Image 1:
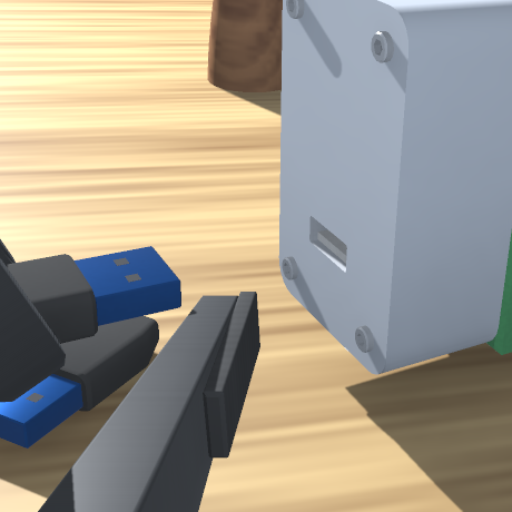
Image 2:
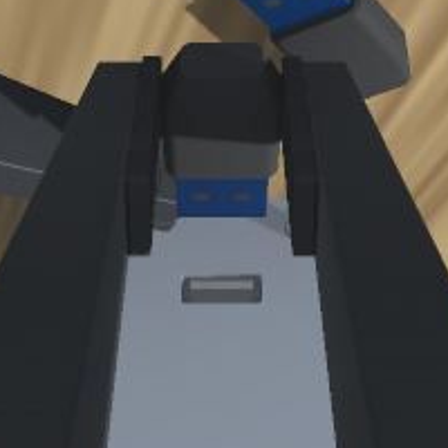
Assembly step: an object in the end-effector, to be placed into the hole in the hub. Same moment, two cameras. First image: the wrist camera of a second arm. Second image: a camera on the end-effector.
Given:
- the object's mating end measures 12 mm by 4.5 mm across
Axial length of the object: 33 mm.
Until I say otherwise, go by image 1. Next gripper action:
It's lined up and straight, so push it straight in.
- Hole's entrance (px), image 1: (327, 243)
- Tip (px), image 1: (167, 275)
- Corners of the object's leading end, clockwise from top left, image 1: (152, 245), (181, 280), (182, 308), (153, 271)
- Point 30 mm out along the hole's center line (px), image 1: (142, 281)
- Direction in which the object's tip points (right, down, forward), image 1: [0.84, -0.18, 0.51]
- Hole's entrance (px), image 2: (221, 288)
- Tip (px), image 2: (221, 203)
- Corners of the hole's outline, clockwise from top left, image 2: (182, 273), (261, 273), (262, 303), (181, 303)
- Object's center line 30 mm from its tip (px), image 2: (221, 72)
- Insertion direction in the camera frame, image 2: [0.00, 0.64, 0.77]
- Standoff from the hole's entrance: 26 mm
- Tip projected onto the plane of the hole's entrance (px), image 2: (221, 289)
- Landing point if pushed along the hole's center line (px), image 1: (327, 242)
